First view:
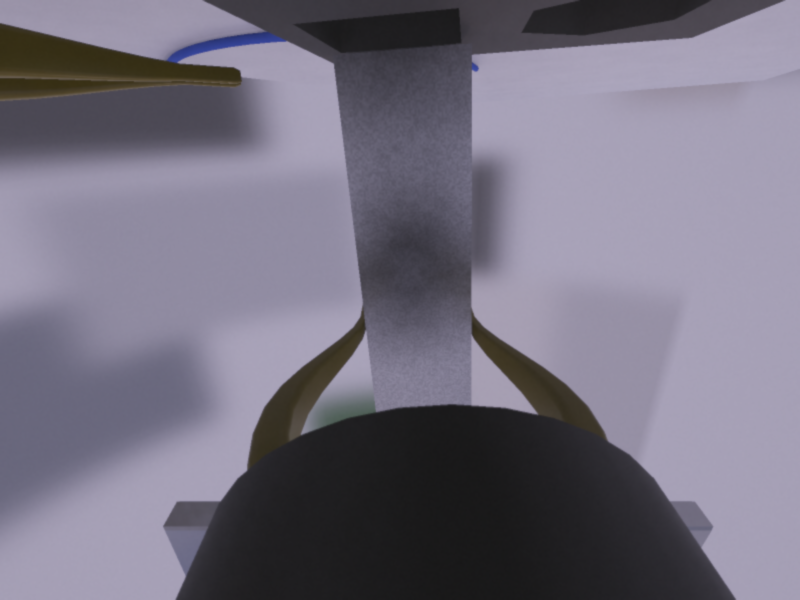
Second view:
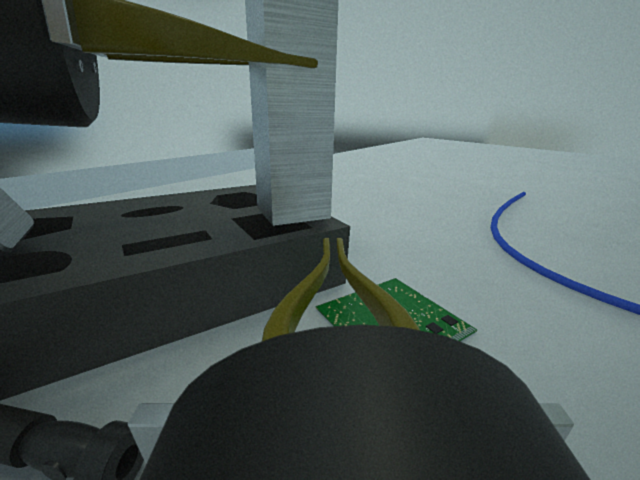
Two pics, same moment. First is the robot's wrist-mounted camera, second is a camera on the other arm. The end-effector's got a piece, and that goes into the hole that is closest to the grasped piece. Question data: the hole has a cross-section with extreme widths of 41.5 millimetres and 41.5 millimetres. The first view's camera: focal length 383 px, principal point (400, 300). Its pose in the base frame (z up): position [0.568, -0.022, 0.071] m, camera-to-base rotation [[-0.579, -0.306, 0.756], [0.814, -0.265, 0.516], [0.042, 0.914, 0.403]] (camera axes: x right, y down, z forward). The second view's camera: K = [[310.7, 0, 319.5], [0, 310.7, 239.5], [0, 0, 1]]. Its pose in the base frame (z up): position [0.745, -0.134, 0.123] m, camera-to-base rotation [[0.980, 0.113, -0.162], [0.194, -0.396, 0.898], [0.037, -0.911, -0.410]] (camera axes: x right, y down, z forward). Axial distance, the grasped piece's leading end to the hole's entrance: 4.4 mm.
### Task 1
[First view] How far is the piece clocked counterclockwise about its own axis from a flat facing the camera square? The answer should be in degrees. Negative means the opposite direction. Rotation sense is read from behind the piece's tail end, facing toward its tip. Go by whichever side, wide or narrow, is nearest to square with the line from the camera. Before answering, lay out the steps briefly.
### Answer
Across its tip, its midline runs from (341, 66) to (461, 56)
Square to the camera, that would run from (342, 66) to (461, 56)
So it's rolled about 1° clockwise
Answer: -1
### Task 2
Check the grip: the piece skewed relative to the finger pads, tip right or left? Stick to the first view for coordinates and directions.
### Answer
left
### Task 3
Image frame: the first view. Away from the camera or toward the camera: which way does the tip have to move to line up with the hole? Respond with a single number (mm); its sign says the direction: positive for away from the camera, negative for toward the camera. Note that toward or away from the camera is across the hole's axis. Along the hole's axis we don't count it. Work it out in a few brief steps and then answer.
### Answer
The first view: tip at (401, 61), hole at (388, 35)
The second view: tip at (292, 212), hole at (271, 223)
Let g be the gap along the axis, d the offset away from the first view's camera, and s the offset to the right in the first view
s ≈ 3.7 mm
In the first view it looks 7.5 mm out along the axis: 0.98 g + 0.19 d = 7.5
In the second view it looks 15.1 mm across the axis (right is positive): 0.96 d - 0.26 s = 15.1
Solving: g = 4.4 mm, d = 16.7 mm
Answer: -16.7
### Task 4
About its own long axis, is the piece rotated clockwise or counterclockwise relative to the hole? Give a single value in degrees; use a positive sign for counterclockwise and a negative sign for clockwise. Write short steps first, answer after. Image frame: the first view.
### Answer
Across its tip, its midline runs from (341, 66) to (461, 56)
Matched to the hole, that would run from (343, 67) to (462, 54)
So it's rolled about 9° clockwise
Answer: -9
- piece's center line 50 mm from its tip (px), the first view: (410, 211)
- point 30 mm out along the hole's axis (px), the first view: (393, 145)
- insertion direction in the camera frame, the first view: [-0.04, -0.91, -0.40]
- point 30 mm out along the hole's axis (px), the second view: (269, 179)
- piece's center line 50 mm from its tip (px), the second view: (291, 137)
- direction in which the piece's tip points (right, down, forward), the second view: [-0.02, 0.92, 0.39]
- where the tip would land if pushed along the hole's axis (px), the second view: (292, 218)
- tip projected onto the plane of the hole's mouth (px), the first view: (400, 46)
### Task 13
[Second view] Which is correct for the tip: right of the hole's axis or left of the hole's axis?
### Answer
right
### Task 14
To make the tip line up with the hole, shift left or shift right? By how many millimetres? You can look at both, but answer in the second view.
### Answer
left, 14.8 mm
